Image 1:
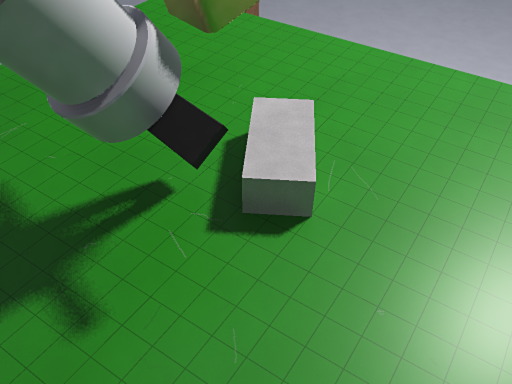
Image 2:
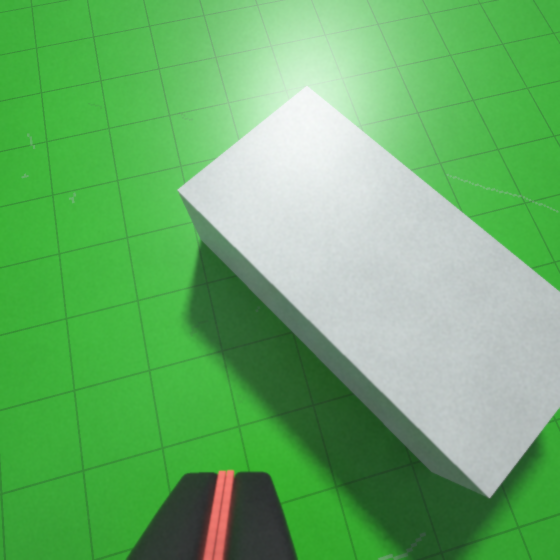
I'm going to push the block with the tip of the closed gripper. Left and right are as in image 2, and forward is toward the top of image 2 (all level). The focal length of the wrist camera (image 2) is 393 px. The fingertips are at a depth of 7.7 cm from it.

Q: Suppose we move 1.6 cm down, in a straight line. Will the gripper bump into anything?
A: No

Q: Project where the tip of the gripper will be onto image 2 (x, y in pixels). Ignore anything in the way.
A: (235, 467)
